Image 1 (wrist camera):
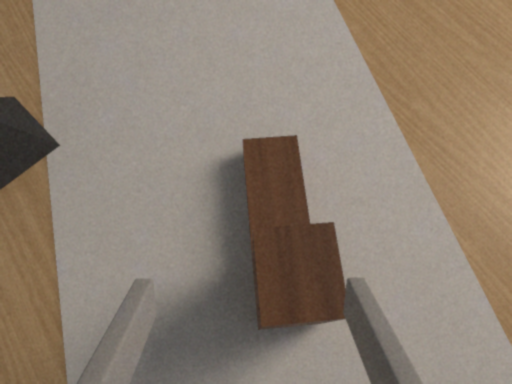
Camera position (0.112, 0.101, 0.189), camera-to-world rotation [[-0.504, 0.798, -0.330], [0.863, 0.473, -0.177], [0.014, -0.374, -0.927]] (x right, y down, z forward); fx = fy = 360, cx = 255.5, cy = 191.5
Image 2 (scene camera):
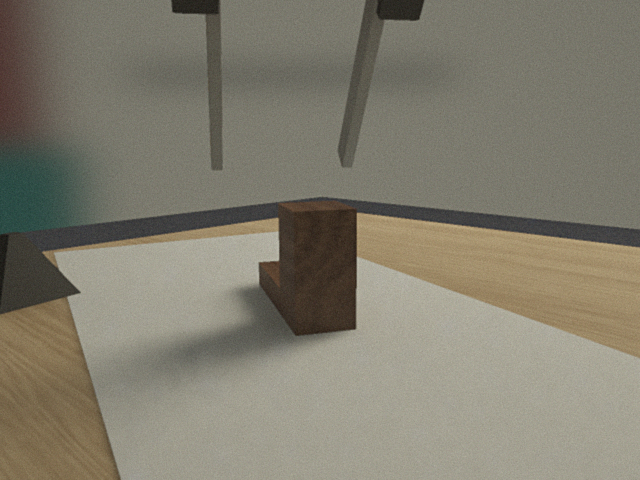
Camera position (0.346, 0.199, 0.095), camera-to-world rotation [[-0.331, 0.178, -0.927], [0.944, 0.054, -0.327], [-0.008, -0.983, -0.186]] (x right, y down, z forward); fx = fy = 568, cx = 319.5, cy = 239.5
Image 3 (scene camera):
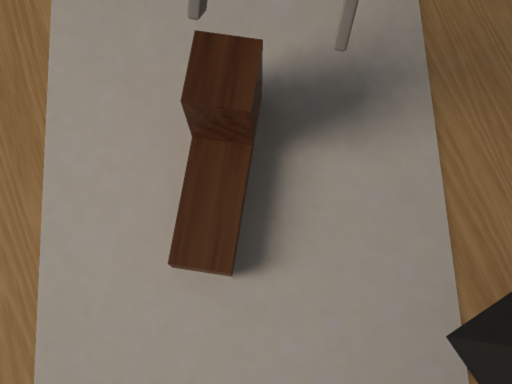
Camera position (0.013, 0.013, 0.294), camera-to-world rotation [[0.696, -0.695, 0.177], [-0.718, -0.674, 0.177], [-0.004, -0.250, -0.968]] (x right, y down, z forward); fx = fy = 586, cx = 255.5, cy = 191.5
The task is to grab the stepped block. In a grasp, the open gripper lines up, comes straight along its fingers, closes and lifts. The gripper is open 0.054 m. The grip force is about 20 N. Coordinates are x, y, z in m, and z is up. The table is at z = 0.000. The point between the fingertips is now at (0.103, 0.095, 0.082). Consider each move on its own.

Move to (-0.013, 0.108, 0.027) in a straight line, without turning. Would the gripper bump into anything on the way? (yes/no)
no

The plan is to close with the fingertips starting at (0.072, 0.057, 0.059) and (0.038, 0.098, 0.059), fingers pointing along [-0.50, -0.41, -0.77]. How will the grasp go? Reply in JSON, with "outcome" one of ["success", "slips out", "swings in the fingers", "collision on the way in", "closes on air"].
{"outcome": "closes on air"}

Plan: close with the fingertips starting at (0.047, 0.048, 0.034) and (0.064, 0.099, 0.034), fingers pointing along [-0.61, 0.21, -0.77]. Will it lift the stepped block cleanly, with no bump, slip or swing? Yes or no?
No

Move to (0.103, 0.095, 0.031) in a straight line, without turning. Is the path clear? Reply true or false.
false

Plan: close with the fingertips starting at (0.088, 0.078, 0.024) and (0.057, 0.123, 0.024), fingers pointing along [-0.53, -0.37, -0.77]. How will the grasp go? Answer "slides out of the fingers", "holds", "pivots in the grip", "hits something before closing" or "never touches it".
holds

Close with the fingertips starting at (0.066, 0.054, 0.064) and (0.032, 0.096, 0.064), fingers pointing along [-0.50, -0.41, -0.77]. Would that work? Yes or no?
No

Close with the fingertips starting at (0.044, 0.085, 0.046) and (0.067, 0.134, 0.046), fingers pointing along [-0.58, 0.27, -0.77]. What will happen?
It slips out of the fingers as they lift.

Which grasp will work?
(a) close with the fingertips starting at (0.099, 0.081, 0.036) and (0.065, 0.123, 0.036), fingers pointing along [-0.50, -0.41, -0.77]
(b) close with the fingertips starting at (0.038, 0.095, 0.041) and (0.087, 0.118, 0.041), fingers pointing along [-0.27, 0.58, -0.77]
(a)

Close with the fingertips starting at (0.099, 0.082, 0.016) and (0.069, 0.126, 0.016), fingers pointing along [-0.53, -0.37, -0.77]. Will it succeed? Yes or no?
Yes

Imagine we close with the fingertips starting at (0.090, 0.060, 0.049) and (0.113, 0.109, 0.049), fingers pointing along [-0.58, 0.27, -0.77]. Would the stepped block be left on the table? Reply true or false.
true

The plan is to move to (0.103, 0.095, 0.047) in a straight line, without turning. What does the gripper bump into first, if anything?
The stepped block

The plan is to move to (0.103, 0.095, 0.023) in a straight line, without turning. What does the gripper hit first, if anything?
The stepped block
